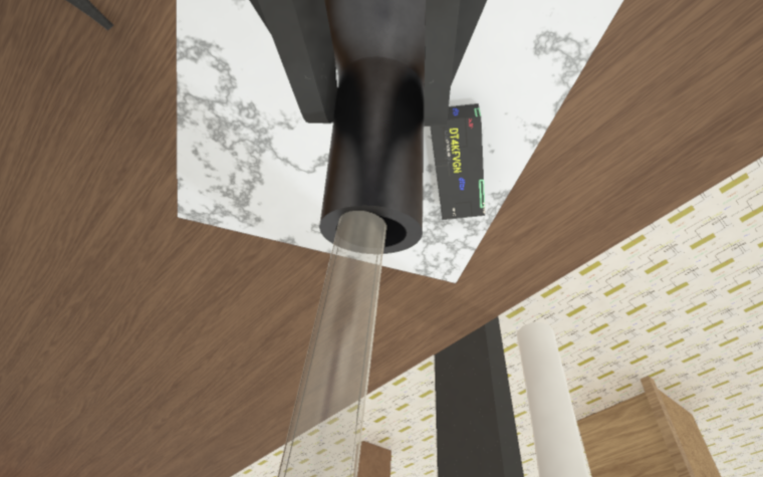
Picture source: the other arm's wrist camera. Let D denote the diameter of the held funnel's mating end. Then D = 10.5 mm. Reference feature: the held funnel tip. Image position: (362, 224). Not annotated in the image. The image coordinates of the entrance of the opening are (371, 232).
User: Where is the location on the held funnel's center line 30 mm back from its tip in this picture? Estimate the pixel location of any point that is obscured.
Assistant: (332, 394)
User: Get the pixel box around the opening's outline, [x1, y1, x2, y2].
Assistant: [335, 214, 406, 247]
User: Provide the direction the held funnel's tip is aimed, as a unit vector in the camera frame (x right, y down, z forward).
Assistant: [0.05, -0.84, 0.54]
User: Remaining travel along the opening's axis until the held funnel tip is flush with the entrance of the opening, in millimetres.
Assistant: 0.7 mm
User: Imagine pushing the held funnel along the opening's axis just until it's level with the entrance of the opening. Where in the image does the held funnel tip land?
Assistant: (363, 221)
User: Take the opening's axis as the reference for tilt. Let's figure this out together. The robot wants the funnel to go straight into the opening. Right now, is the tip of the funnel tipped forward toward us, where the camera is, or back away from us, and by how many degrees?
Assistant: Back away from us, 5 degrees.
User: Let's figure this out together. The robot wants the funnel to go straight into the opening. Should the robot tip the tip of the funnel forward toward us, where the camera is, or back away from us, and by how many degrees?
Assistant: Forward toward us, 5 degrees.
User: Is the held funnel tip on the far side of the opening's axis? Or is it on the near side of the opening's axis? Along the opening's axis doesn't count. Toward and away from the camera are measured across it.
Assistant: near side
